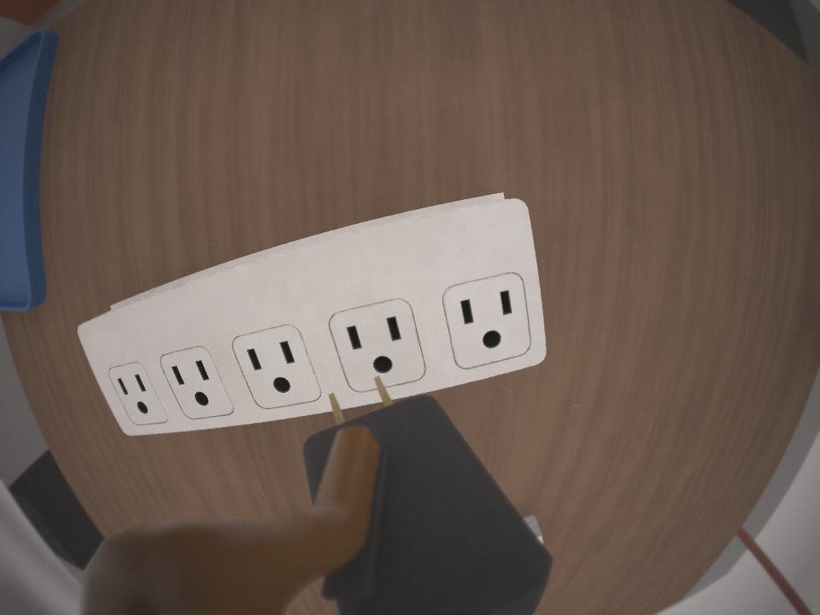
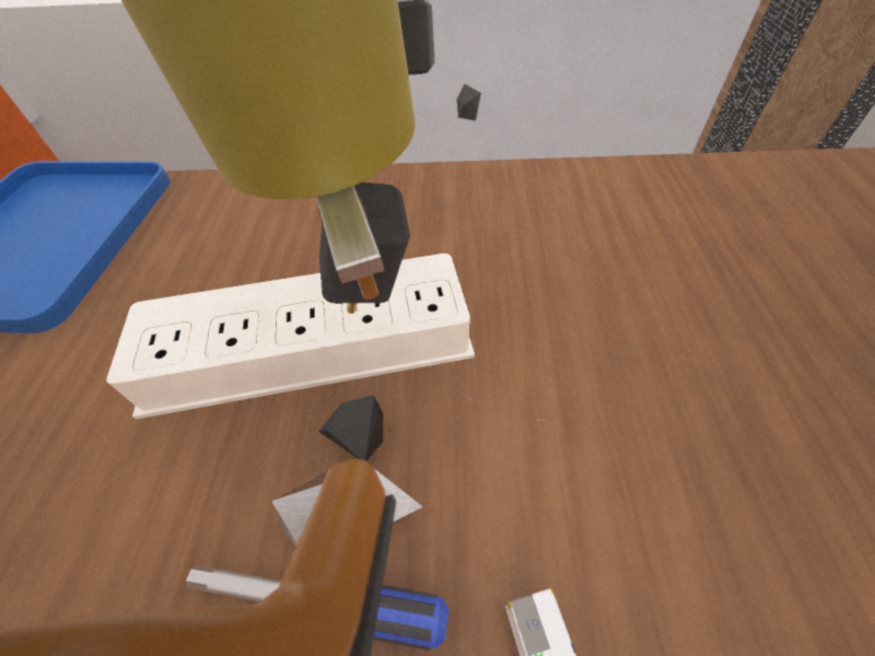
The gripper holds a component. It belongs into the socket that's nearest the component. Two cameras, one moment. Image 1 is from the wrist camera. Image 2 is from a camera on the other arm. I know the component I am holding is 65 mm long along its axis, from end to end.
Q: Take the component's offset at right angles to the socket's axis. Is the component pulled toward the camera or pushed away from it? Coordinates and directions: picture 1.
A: pushed
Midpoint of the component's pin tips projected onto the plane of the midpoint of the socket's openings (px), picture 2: (356, 324)
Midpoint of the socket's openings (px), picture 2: (366, 310)
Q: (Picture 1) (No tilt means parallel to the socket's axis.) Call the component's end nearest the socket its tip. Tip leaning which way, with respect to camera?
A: Toward the camera.
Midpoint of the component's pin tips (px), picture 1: (362, 406)
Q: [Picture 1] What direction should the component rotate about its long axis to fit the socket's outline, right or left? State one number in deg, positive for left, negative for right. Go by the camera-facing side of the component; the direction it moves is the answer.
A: -1
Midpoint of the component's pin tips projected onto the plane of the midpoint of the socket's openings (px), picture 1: (367, 375)
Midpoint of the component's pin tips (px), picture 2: (349, 300)
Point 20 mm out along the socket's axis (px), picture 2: (360, 285)
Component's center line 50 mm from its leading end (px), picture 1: (433, 567)
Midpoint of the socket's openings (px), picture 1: (378, 348)
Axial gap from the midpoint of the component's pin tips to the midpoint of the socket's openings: 19 mm
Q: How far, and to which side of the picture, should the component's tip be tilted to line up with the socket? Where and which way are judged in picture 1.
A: 19° to the right
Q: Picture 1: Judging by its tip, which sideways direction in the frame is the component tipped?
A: Left
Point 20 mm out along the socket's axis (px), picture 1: (374, 377)
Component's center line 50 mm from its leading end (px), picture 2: (363, 232)
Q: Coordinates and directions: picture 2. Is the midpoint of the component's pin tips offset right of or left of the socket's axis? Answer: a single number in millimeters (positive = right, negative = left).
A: -7
